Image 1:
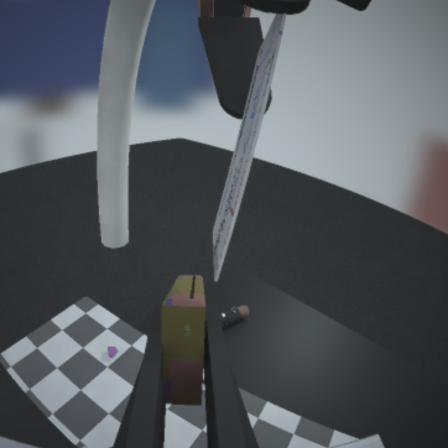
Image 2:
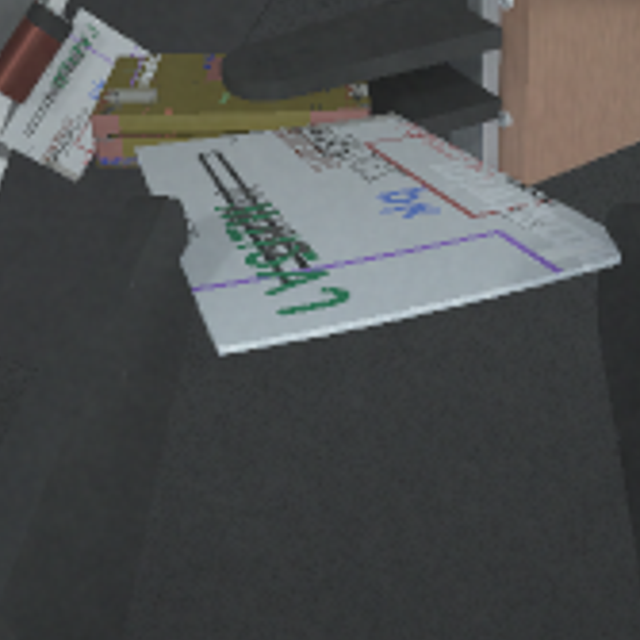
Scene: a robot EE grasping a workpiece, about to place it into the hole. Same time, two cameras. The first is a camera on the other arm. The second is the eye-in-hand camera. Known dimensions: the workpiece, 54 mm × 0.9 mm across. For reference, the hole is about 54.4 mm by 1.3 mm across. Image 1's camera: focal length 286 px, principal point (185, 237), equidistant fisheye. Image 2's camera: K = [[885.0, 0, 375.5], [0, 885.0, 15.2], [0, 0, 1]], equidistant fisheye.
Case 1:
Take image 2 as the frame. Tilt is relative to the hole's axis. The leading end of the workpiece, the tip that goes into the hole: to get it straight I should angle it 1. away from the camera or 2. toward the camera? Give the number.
2
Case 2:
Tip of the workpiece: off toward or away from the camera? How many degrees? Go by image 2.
Away, 16°
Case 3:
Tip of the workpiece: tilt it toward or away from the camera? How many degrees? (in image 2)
Toward, 16°
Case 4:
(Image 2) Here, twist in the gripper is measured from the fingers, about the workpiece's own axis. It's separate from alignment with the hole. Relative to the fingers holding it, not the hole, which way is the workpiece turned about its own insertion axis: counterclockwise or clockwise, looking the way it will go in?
Counterclockwise
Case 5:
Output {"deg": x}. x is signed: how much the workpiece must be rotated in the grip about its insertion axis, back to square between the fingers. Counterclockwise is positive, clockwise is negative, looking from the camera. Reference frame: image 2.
{"deg": -4}
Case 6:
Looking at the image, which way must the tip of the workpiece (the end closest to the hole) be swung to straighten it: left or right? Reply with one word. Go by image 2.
right
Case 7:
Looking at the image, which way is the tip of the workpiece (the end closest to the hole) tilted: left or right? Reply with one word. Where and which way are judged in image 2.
left
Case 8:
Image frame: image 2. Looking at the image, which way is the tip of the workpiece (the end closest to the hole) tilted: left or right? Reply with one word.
left
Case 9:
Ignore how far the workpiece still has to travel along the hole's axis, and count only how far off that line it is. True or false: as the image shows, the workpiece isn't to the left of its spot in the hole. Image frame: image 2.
True
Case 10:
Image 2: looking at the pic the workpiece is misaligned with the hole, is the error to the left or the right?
to the right
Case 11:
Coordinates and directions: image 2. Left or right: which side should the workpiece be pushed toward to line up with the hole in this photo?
left
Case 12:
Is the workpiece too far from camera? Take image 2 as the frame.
No
